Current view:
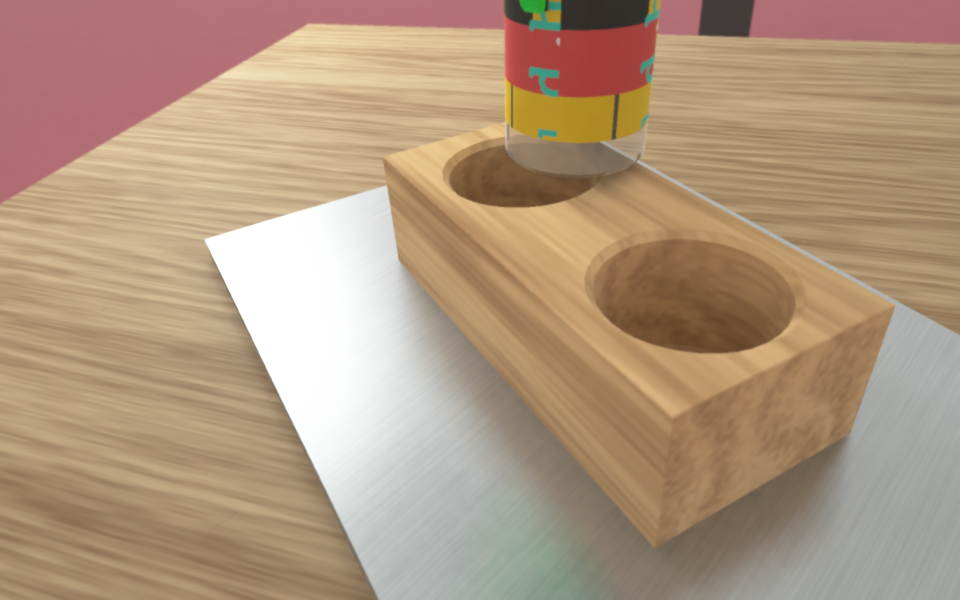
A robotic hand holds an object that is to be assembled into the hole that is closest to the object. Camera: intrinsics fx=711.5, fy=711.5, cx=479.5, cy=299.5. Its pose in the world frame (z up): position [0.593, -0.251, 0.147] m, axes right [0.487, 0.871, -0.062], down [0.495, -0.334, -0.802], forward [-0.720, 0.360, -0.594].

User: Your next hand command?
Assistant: Swing the object's top 2° nearer to the camera, pivoting on its bottom. Move the object 16.0 mm to the left and 4.8 mm nearer to the camera. Then guide it straight in.
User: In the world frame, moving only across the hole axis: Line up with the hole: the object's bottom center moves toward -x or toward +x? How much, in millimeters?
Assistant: -x, 4.8 mm
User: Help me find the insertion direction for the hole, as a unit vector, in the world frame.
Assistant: [0.00, 0.00, -1.00]
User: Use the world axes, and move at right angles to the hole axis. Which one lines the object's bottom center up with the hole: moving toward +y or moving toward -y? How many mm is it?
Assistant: -y, 15.9 mm
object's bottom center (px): (574, 152)
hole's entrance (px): (522, 168)
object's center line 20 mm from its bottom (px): (577, 88)
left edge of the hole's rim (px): (449, 169)
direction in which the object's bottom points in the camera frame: [0.03, 0.83, 0.56]
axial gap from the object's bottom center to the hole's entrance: 2.6 mm
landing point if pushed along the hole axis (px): (574, 159)
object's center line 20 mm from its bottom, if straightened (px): (575, 89)
